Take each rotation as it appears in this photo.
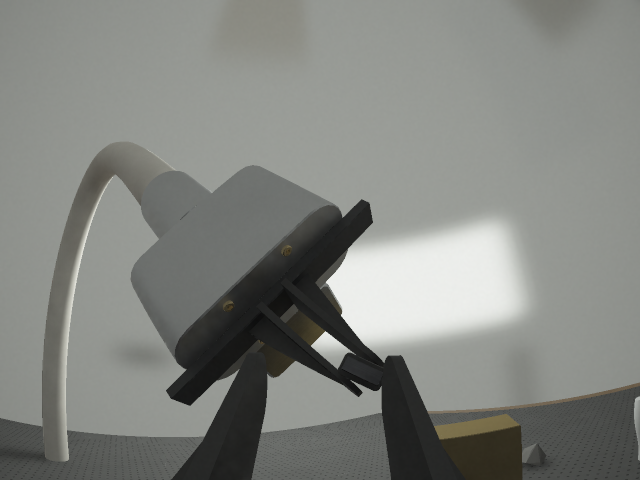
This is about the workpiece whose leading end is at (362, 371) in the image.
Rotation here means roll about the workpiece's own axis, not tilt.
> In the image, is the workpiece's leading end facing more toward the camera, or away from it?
Toward
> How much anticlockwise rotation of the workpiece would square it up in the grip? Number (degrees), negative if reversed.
-15
